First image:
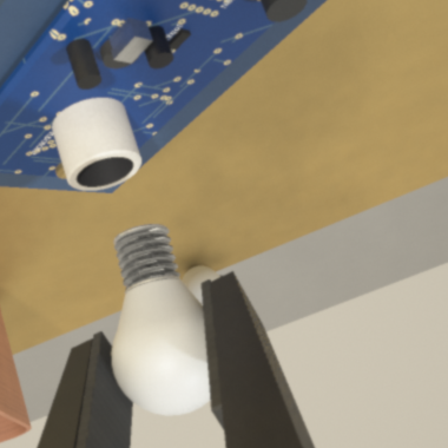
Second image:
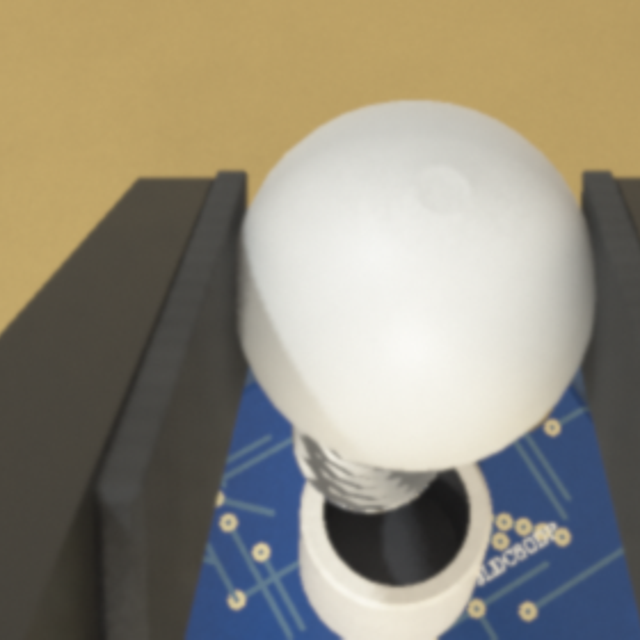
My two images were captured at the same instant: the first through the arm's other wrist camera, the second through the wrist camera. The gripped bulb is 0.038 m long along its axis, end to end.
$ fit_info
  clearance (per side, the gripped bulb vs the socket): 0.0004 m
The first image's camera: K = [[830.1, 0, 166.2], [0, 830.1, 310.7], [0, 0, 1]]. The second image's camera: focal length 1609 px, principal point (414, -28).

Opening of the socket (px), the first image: (105, 172)
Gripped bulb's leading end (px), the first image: (140, 234)
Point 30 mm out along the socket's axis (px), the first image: (145, 301)
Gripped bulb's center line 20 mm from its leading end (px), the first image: (163, 326)
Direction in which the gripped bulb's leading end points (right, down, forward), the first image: [-0.23, -0.95, 0.22]
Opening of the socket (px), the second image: (396, 510)
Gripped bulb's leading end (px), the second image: (367, 439)
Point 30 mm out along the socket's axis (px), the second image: (421, 370)
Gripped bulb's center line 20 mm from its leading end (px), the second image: (401, 324)
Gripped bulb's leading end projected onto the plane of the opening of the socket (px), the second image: (359, 507)
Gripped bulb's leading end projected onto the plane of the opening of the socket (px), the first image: (118, 166)

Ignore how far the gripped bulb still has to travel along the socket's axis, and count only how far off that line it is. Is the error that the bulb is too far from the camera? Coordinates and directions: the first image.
No

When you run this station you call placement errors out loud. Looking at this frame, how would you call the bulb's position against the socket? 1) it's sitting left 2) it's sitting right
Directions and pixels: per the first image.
2

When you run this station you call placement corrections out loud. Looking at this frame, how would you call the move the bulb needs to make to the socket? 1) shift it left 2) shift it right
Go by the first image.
1

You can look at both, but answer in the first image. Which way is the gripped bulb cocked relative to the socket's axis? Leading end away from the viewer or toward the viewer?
Toward

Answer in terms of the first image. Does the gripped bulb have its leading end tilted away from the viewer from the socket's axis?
No

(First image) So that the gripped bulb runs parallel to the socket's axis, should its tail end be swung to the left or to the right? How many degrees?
4° right

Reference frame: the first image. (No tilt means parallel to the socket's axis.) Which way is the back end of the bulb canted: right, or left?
It's canted left.

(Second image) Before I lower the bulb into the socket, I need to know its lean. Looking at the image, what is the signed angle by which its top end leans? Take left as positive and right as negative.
-4°

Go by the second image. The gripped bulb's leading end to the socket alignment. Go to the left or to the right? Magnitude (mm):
3.2 mm right
